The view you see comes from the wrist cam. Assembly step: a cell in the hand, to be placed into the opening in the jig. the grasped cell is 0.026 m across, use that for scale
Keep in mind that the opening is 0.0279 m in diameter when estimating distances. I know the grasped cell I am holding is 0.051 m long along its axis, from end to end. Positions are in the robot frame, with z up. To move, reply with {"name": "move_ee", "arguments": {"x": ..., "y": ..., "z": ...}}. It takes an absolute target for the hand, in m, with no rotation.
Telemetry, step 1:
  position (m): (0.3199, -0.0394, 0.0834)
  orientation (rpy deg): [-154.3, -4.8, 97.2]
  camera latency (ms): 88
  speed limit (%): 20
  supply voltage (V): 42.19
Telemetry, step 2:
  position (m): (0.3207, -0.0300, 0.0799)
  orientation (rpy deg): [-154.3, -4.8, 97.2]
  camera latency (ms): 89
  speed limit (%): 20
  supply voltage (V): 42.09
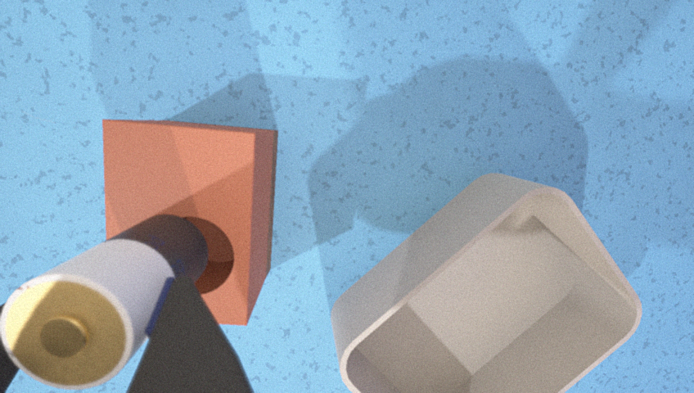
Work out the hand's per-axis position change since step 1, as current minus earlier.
(0.0008, 0.0094, -0.0035)
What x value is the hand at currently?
0.3207 m
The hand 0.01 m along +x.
{"name": "move_ee", "arguments": {"x": 0.3307, "y": -0.0300, "z": 0.0799}}
